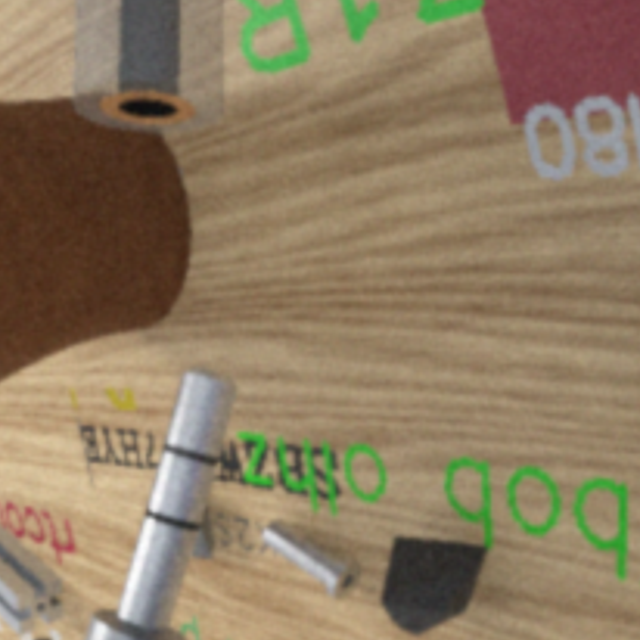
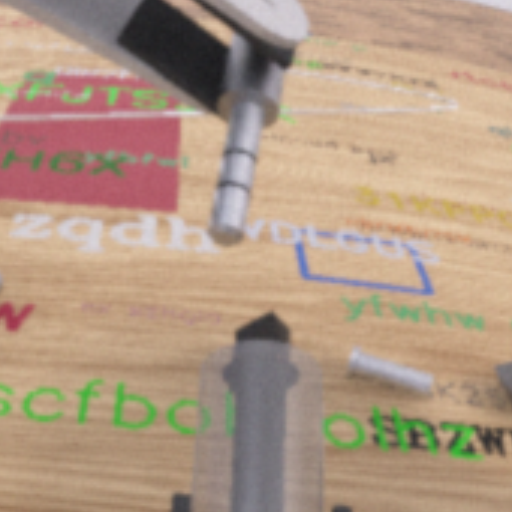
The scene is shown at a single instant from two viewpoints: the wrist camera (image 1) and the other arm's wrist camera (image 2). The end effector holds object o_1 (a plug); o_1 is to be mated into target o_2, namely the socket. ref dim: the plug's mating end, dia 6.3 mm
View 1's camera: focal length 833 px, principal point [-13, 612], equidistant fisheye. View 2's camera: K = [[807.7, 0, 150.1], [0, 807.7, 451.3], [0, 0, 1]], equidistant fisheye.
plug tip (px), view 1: [212, 372]
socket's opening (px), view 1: [148, 108]
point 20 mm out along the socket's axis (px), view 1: [141, 274]
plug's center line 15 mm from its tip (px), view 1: [177, 501]
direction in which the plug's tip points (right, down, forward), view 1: [0.24, -0.93, -0.27]
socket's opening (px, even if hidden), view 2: [261, 375]
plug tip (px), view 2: [224, 239]
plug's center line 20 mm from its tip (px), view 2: [241, 149]
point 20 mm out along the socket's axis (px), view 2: [263, 265]
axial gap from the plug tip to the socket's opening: 30 mm
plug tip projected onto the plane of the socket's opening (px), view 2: [216, 394]
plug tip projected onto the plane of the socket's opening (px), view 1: [223, 112]
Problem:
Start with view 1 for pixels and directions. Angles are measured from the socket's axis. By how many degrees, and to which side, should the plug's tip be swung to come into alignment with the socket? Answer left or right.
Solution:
11 degrees, left
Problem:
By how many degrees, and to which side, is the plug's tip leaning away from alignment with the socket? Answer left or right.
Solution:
11 degrees, right
